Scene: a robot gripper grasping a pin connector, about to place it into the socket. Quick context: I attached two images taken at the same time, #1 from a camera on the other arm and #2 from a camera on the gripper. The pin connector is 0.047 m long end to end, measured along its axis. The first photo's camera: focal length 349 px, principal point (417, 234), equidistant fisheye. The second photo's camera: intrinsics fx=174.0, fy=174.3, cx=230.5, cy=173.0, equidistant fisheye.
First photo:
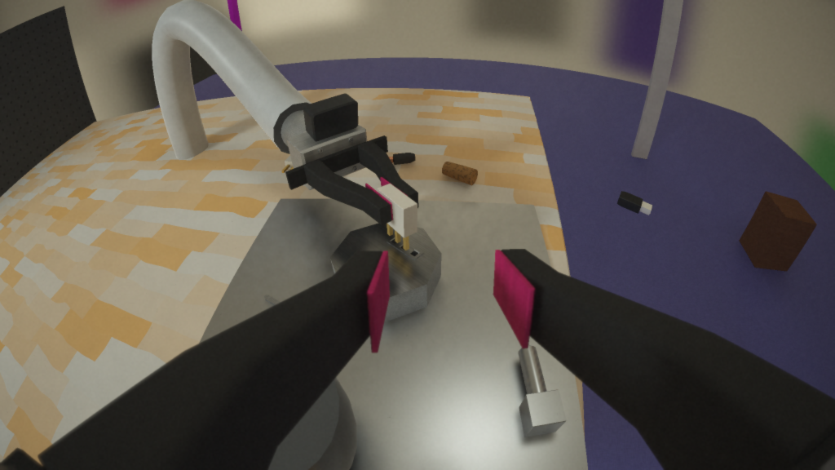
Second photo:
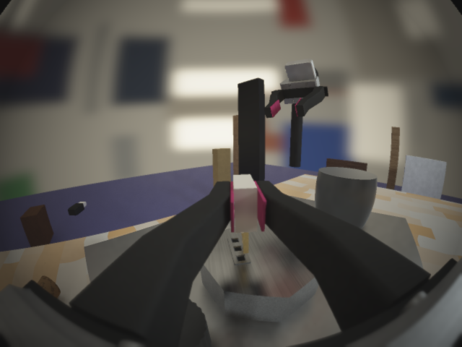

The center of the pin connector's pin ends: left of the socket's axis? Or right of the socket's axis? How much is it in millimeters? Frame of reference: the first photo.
left, 5.3 mm
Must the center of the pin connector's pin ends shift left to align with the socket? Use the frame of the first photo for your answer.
no
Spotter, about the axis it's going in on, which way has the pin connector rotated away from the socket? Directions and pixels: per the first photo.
Clockwise
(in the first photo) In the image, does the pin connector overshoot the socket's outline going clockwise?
Yes.
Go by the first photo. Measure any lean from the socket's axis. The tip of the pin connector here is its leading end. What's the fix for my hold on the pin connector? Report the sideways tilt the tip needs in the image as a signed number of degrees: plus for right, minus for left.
2.1°
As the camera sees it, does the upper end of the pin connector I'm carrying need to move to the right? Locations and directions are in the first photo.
No
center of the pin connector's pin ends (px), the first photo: (398, 241)
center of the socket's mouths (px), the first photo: (404, 246)
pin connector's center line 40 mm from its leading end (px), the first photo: (396, 203)
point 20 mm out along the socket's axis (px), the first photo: (403, 228)
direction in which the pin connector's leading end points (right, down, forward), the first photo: [-0.01, 0.77, 0.64]
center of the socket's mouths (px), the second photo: (238, 248)
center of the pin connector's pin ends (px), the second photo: (244, 242)
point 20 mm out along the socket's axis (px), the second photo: (238, 226)
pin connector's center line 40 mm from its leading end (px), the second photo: (243, 190)
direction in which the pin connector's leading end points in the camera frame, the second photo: [0.05, 0.98, 0.19]
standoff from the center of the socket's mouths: 7.3 mm
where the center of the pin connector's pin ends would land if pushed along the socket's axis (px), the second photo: (244, 249)
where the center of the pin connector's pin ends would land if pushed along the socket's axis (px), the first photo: (398, 247)
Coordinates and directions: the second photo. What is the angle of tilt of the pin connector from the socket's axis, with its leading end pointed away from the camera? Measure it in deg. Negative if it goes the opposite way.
-0.5
